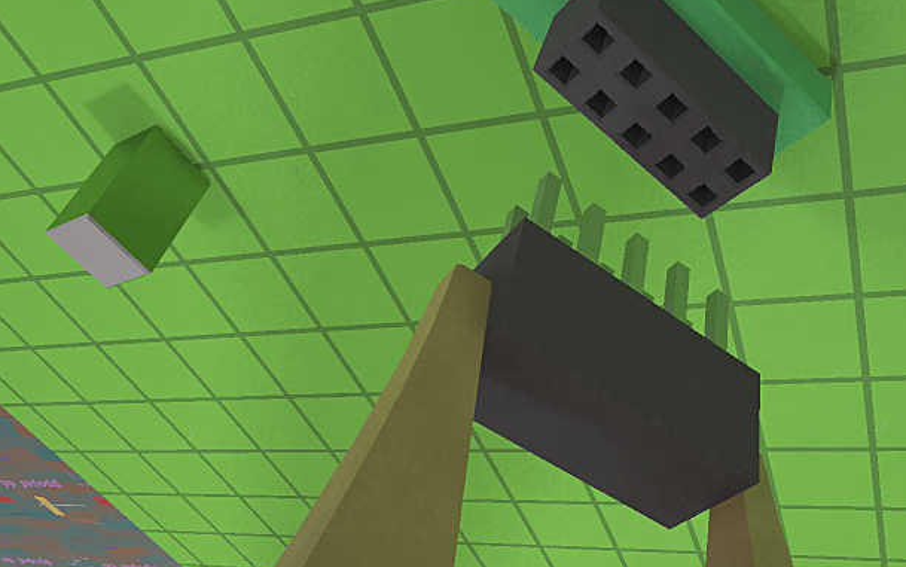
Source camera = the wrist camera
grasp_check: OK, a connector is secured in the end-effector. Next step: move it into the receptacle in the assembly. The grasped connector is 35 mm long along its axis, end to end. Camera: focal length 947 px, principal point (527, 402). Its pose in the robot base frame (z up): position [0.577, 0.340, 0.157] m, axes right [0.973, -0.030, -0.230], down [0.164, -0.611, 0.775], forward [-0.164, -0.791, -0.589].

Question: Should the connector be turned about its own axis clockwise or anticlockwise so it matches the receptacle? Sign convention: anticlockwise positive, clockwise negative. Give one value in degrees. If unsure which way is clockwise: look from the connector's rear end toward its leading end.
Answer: -4
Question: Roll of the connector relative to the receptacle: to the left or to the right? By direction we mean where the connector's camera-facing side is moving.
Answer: left
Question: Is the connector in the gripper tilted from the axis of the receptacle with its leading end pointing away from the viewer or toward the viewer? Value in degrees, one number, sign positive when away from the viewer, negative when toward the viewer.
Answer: 2
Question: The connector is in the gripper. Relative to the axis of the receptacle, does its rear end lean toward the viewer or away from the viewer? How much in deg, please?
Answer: toward, 2°
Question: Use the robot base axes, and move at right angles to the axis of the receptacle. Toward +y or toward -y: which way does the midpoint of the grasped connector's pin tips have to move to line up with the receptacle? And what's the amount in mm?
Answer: +y, 5.3 mm
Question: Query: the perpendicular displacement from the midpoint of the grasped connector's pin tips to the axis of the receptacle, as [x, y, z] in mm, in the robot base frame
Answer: [0.7, 5.3, 0.0]
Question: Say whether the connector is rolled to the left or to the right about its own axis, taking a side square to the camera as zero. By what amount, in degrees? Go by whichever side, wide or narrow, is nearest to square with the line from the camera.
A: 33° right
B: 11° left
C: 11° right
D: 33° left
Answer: A
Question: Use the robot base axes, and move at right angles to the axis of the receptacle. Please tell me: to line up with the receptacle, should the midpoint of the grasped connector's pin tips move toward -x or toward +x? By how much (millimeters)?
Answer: +x, 0.7 mm
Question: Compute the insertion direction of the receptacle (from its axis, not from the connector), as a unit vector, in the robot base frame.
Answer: [0.00, 0.00, -1.00]
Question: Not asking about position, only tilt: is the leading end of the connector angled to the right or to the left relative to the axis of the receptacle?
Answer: left
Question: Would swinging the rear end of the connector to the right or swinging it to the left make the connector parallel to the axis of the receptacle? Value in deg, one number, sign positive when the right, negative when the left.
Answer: -4
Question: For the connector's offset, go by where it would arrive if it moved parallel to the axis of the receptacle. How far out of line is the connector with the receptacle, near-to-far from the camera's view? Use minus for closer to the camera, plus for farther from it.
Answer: +5.3 mm
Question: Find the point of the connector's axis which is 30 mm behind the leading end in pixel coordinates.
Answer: (597, 411)
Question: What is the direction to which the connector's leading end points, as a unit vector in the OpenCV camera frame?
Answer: [0.16, -0.77, 0.62]
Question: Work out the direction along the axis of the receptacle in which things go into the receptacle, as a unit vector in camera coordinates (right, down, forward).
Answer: [0.23, -0.77, 0.59]
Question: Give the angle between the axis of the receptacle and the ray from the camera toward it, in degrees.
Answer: 36°
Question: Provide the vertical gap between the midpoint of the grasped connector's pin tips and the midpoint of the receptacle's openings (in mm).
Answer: 25.5 mm
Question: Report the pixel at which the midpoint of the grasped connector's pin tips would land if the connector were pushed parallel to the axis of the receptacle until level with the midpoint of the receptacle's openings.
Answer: (646, 150)
